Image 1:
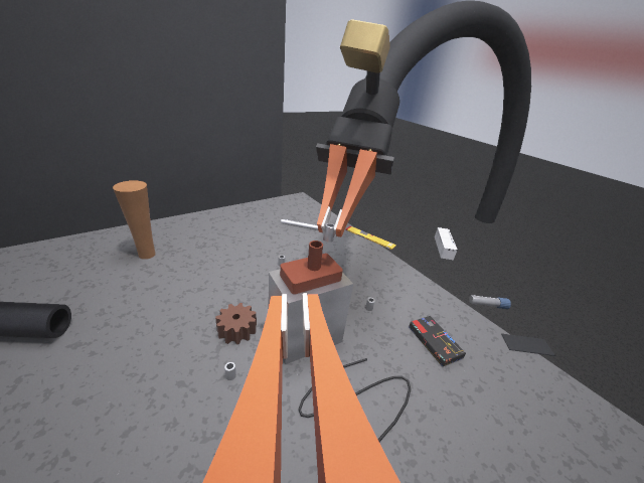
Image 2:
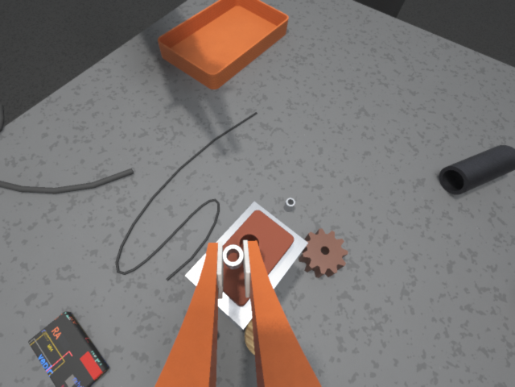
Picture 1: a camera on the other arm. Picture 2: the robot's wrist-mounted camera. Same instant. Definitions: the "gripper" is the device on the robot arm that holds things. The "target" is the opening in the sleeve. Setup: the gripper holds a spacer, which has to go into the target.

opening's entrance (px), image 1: (316, 244)
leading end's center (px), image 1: (328, 239)
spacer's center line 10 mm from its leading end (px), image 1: (329, 230)
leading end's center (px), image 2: (233, 259)
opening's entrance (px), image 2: (249, 243)
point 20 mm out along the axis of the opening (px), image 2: (251, 232)
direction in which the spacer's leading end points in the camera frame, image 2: [-0.06, 0.35, 0.94]
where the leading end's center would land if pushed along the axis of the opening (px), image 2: (233, 260)
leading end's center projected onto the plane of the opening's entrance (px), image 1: (327, 242)
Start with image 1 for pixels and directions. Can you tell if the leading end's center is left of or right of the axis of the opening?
right
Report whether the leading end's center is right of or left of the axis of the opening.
right
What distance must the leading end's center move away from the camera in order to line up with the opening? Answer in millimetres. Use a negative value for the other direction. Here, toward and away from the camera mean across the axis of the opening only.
-6.7
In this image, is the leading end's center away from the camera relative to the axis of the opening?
yes
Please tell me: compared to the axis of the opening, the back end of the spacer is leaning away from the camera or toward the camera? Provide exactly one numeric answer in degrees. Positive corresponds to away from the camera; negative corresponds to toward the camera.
6
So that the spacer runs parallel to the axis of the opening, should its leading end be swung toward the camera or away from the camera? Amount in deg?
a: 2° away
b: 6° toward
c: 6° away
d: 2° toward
c
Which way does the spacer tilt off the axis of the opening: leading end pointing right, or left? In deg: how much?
3° left
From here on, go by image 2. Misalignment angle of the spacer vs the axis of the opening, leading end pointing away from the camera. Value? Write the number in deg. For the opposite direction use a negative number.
6
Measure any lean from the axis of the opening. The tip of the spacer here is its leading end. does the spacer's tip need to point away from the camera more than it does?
no
